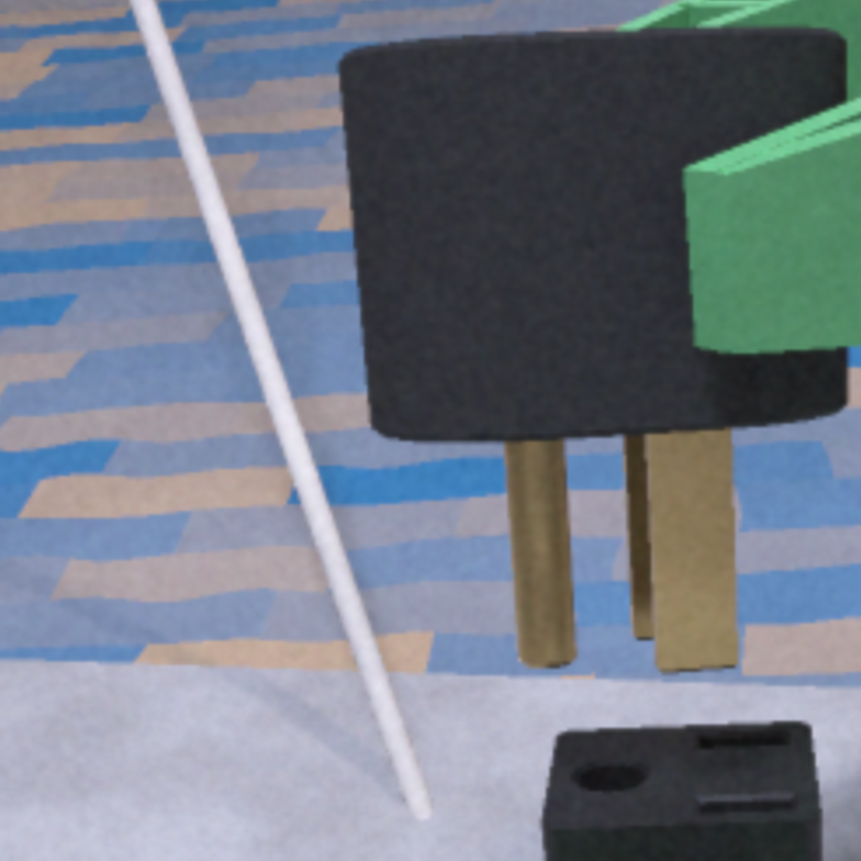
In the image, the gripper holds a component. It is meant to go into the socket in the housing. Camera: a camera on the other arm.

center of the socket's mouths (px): [682, 772]
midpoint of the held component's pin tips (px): [620, 658]
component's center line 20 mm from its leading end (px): [608, 403]
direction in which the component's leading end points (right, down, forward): [0.04, 0.94, 0.33]
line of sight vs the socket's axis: 66°
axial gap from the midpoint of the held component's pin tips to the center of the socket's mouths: 10 mm
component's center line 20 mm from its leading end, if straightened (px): [604, 410]
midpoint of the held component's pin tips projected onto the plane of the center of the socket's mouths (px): [627, 768]
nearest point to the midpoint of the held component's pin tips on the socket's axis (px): [676, 661]
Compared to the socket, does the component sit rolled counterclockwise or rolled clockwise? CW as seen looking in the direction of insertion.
counterclockwise
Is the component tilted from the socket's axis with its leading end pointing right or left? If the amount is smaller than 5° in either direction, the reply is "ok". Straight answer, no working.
ok
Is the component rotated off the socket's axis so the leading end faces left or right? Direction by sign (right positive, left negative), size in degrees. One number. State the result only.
-1
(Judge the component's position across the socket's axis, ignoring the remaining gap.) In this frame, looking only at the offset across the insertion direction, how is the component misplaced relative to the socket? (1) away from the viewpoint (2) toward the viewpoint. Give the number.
1
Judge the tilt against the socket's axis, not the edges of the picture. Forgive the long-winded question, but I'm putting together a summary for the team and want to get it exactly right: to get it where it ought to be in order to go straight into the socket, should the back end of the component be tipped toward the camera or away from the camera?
Toward
